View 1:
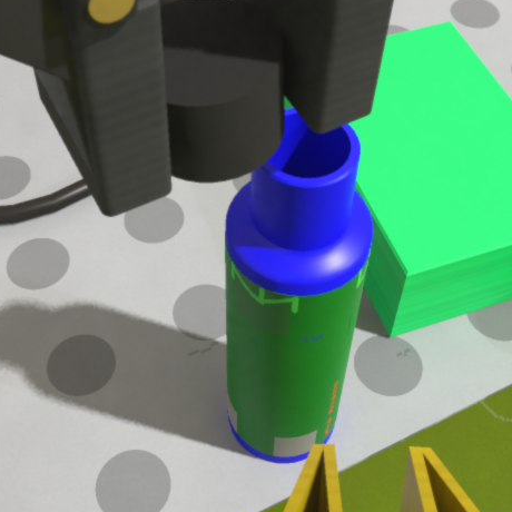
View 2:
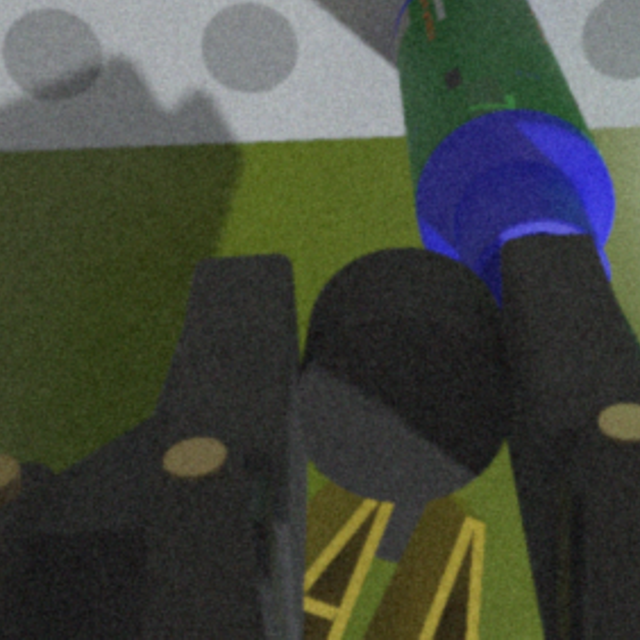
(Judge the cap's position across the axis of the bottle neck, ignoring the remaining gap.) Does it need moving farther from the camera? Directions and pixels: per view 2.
Yes.
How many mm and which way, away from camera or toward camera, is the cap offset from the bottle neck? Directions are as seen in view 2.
3.3 mm toward the camera.
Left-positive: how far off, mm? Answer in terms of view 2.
15.2 mm
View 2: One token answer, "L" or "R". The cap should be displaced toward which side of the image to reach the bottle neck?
R
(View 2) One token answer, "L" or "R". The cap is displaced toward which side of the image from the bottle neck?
L
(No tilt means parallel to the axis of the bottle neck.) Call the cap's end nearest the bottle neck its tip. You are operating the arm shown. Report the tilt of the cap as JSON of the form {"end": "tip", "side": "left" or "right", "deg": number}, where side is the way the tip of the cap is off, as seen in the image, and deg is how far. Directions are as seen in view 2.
{"end": "tip", "side": "right", "deg": 3.7}
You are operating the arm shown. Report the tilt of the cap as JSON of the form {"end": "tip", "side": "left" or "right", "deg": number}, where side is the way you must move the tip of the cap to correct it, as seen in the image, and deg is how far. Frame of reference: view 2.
{"end": "tip", "side": "left", "deg": 3.7}
